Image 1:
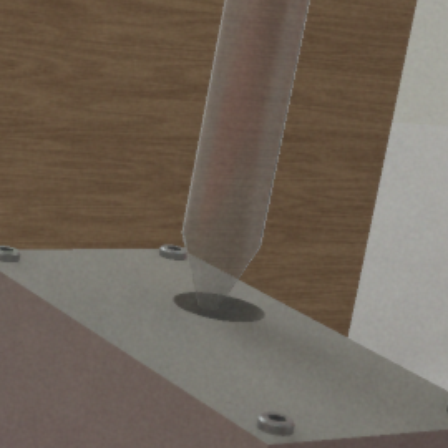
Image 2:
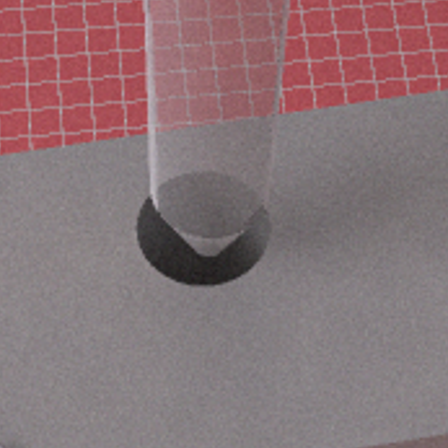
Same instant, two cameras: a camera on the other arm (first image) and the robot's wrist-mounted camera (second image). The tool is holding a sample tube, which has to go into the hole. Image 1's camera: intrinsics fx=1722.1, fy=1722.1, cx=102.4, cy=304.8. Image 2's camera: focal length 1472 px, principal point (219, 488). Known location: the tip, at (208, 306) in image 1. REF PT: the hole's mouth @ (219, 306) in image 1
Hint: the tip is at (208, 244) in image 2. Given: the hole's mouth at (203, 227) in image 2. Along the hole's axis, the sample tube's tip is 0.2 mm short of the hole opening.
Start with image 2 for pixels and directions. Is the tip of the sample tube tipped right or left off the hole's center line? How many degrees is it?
Left, 1°
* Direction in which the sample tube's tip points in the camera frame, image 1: [-0.16, 0.94, 0.30]
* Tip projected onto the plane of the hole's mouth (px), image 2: (208, 245)
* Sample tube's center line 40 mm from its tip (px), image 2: (215, 45)
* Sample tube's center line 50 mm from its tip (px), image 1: (258, 47)
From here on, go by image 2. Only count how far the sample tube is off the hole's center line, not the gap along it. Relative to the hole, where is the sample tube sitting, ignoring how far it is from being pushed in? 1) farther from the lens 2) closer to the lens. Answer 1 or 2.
2
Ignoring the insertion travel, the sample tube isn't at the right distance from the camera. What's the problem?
It's too close to the camera.
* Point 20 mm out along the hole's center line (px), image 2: (201, 137)
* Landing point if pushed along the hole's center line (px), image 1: (207, 307)
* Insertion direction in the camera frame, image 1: [-0.15, 0.95, 0.28]
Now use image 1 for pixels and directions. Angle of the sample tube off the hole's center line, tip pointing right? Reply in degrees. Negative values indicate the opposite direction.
-1
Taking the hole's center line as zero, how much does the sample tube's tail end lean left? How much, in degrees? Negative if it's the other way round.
-1
